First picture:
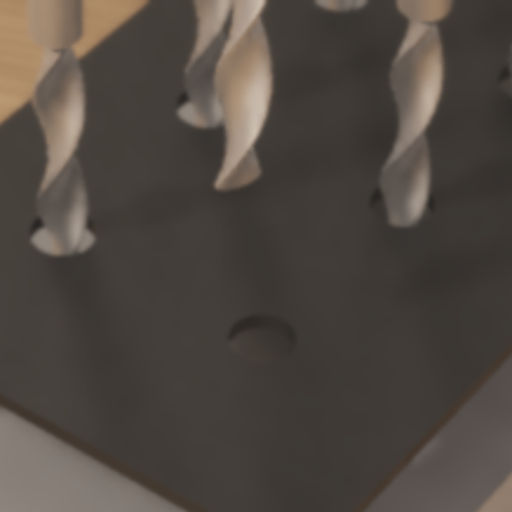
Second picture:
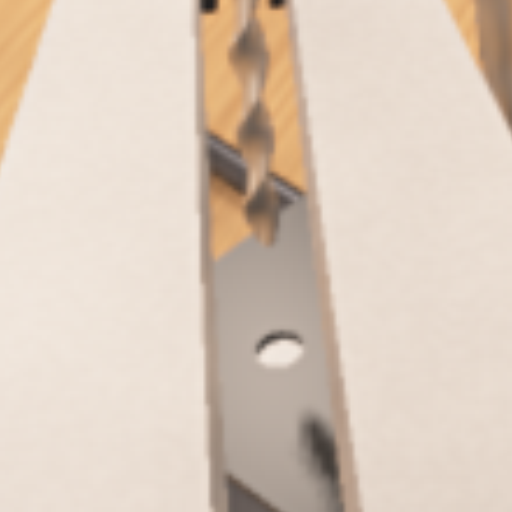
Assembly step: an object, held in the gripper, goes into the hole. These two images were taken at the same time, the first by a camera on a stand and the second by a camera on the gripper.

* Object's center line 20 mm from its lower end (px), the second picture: (251, 100)

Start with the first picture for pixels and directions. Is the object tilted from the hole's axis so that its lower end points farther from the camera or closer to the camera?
Closer
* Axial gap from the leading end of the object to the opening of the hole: 17 mm
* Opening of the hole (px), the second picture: (279, 348)
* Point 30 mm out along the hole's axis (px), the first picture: (278, 38)
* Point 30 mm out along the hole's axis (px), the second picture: (232, 159)
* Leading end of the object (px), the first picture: (237, 178)

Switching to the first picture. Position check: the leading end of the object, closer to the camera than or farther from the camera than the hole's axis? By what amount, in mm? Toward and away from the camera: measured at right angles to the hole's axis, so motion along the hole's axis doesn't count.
0 mm

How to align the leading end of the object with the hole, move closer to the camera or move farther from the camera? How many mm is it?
0 mm
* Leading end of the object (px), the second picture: (262, 234)
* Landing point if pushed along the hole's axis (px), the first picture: (231, 334)
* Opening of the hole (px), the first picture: (262, 338)
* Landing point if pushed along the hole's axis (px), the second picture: (286, 333)

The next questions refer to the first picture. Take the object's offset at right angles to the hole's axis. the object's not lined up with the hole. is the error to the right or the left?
to the left
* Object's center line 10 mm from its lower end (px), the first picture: (243, 63)

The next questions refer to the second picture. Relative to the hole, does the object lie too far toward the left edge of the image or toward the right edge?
It lies too far toward the right edge.
